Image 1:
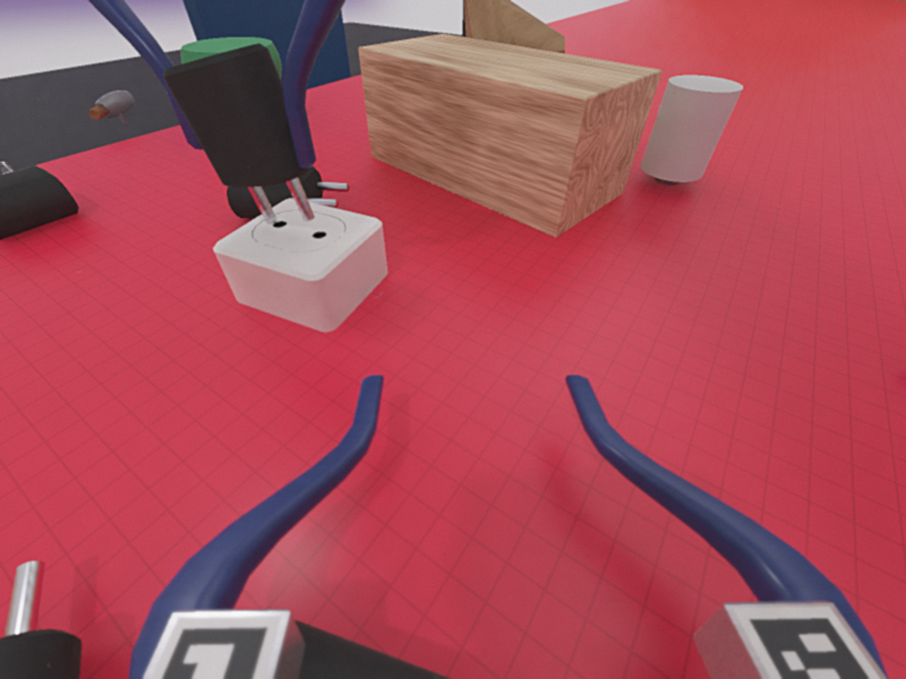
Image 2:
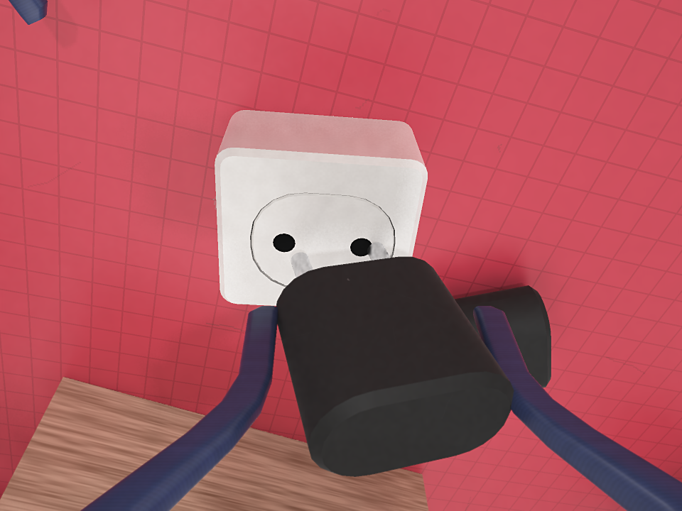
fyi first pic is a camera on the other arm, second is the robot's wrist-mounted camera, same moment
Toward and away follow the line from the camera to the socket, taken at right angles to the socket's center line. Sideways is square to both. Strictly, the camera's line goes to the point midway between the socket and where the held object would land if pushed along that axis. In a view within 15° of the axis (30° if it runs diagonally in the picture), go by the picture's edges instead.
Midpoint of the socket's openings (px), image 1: [299, 229]
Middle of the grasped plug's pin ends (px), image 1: [290, 220]
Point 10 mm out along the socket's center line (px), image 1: [292, 205]
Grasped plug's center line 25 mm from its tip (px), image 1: [258, 153]
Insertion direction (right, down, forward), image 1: [0.00, 0.72, 0.70]
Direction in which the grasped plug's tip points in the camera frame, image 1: [0.21, 0.76, 0.62]
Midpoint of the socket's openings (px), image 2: [322, 245]
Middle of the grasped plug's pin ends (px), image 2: [337, 253]
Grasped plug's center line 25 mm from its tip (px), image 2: [368, 321]
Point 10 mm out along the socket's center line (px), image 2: [323, 269]
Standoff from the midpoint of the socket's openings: 0.27 cm
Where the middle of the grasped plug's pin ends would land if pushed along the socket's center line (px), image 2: [337, 247]
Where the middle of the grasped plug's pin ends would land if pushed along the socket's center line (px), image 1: [292, 227]

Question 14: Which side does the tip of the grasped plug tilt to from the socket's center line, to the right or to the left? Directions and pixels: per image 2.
Left

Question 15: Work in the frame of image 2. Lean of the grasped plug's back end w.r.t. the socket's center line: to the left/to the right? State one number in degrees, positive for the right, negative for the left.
13

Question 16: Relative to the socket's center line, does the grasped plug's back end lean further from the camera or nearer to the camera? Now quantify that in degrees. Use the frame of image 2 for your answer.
Further, 1°

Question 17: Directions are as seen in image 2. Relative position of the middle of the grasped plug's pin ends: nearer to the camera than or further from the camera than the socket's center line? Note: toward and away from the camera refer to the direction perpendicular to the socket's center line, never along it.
Further

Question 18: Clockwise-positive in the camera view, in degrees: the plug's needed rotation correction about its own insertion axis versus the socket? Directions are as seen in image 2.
4°

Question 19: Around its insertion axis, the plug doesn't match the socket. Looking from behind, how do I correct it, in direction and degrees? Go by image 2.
Clockwise by 4°
